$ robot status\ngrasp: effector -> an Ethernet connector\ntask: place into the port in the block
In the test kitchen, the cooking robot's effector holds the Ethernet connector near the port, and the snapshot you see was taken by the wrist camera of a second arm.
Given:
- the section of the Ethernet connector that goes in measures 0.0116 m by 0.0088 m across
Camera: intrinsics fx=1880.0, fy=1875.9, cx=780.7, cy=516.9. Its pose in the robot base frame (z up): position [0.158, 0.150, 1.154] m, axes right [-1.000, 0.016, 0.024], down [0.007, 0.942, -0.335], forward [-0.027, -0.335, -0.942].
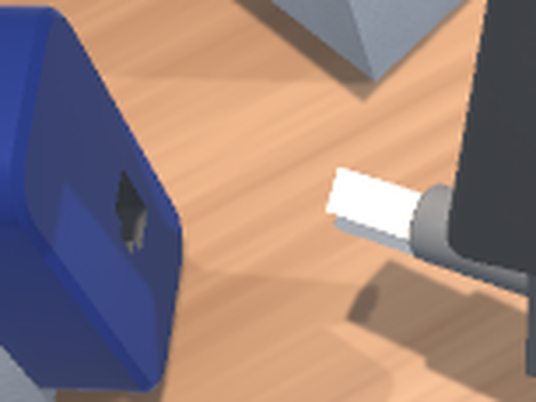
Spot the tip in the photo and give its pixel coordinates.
(351, 194)
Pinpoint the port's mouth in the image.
(131, 210)
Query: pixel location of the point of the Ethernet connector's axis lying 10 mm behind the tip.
(408, 213)
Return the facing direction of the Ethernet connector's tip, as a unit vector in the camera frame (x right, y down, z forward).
[-0.90, -0.34, 0.27]
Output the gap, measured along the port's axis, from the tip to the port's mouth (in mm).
31 mm
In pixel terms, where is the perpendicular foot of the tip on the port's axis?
(344, 217)
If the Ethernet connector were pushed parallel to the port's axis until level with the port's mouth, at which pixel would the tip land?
(142, 186)
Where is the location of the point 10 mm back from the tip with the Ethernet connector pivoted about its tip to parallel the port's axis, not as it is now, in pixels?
(419, 196)
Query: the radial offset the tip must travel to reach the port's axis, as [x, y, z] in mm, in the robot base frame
[0.2, 5.4, 2.6]
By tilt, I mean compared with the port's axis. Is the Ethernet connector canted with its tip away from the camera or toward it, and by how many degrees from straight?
Tip away from the camera, 20°
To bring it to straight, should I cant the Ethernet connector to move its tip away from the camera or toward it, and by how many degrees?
Tip toward the camera, 20°
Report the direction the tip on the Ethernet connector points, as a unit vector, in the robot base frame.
[0.89, -0.42, -0.16]
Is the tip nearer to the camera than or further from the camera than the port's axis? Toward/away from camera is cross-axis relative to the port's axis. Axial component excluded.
further
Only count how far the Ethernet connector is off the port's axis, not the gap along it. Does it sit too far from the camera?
Yes.
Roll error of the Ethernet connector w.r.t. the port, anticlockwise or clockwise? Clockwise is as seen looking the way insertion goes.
anticlockwise
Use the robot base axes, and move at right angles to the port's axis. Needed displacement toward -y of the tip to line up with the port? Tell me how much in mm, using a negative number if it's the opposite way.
-5
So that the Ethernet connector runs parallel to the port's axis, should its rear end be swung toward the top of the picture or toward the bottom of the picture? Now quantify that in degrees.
up, 15 degrees
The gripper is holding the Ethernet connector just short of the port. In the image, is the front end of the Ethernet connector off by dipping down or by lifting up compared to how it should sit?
up
